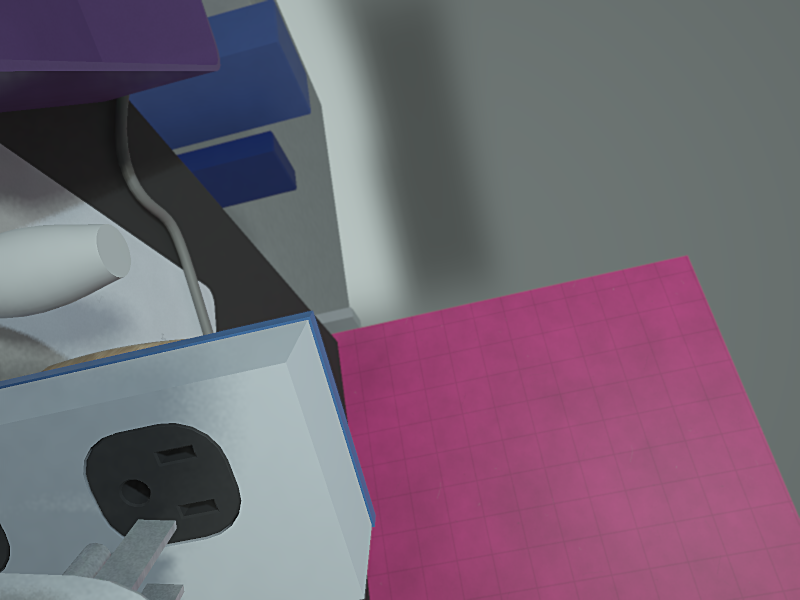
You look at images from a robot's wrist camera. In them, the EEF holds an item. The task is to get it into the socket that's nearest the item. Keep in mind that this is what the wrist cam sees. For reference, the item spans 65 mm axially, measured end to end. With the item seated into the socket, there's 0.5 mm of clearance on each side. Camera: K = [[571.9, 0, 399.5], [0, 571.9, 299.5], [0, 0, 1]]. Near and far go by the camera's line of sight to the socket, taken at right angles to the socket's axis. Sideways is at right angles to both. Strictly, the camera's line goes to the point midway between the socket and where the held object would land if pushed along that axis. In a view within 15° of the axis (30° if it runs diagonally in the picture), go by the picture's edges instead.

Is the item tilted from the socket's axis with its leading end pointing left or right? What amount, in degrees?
2° right

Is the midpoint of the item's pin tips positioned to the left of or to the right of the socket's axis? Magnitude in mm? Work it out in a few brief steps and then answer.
Leading end at [132, 553], socket at [162, 487]
Gap along the axis ≈ 17.7 mm
Pushed straight in, it lands at [174, 488]
Its miss has a component of 10.5 px right
Scale that way ≈ 5.12 px/mm
Offset = 10.5 / 5.12 = 2.1 mm
Answer: 2.1 mm right

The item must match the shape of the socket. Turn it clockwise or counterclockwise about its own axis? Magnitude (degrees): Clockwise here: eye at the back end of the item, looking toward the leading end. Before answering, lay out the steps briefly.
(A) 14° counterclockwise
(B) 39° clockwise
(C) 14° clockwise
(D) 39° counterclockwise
Across its leading end, its midline runs from [85, 552] to [180, 555]
Matched to the socket, that would run from [88, 561] to [178, 545]
So it's rolled about 14° clockwise
Answer: A

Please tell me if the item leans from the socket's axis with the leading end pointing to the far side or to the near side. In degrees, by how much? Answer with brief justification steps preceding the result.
If it were straight, the item would be seen about 48° from end-on
It's seen about 46° from end-on
Its back end leans 48 - 46 = 2° to the near side, so its leading end points to the far side
Answer: 2° to the far side

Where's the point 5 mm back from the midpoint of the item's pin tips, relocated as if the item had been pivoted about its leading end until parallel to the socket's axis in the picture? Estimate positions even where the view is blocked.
[118, 576]
